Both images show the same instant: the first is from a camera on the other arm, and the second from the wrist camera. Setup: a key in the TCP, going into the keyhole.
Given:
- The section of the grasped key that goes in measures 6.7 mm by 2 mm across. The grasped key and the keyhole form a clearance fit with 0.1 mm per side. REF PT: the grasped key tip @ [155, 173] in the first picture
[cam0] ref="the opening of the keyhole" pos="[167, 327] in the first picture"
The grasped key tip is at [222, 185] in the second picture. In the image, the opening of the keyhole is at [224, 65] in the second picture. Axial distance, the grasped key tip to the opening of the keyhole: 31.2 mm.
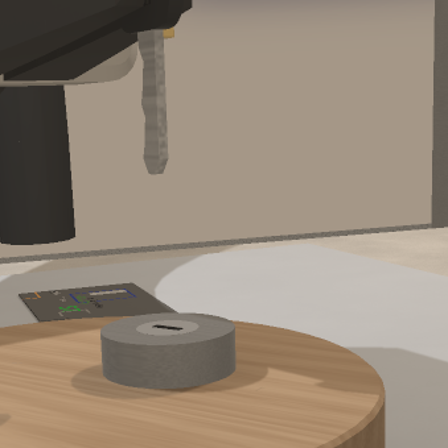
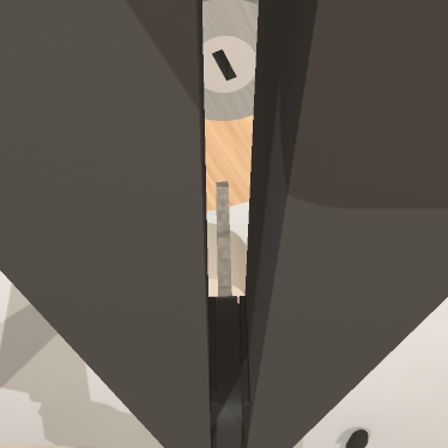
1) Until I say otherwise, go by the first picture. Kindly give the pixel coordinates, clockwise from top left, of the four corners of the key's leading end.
[148, 174], [157, 173], [162, 173], [153, 174]
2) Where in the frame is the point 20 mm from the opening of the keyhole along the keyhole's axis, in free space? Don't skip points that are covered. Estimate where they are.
[163, 230]
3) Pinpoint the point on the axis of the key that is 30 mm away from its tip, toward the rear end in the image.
[149, 15]
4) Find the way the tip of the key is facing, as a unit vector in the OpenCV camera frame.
[0.04, 0.98, 0.19]
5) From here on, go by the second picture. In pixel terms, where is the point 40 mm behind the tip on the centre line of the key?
[227, 398]
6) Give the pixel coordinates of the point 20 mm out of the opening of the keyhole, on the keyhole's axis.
[226, 140]
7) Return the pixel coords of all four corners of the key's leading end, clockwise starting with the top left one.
[216, 181], [228, 181], [228, 190], [216, 190]
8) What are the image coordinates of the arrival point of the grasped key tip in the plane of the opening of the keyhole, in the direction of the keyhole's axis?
[219, 63]
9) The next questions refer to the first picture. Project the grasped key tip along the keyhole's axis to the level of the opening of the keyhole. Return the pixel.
[162, 328]
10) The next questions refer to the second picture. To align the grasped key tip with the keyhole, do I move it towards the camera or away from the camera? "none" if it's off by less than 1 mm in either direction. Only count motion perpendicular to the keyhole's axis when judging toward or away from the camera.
none
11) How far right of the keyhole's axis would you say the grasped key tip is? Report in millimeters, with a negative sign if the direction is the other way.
-1
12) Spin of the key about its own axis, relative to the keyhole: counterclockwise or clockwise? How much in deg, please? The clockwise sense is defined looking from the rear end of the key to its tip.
Clockwise, 25 degrees
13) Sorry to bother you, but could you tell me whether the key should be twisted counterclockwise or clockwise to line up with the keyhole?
Counterclockwise
